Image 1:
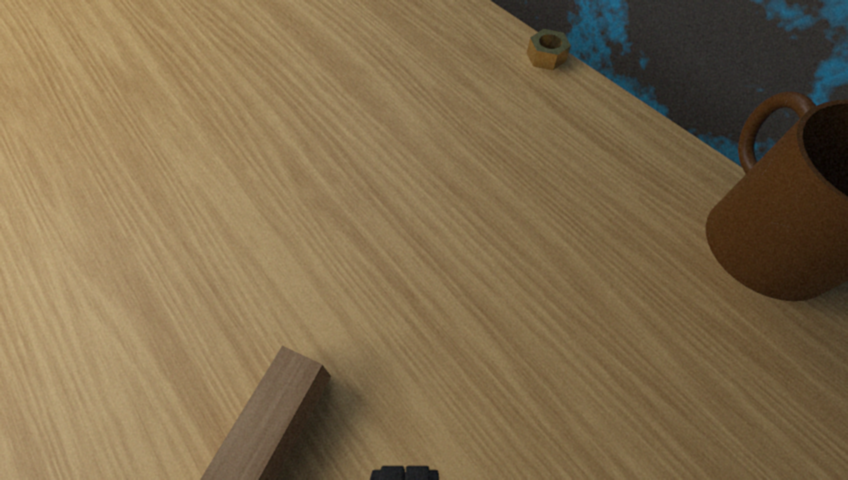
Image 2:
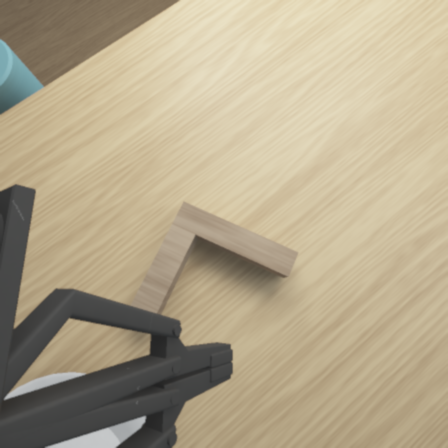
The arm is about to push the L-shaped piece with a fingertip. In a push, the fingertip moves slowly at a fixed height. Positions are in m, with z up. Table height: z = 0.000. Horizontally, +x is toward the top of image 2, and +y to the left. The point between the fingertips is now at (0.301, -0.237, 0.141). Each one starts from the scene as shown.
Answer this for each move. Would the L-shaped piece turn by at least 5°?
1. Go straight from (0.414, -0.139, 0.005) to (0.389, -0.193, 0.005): No.
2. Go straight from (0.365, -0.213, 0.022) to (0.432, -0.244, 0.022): No.
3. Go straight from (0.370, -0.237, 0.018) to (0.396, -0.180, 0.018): No.
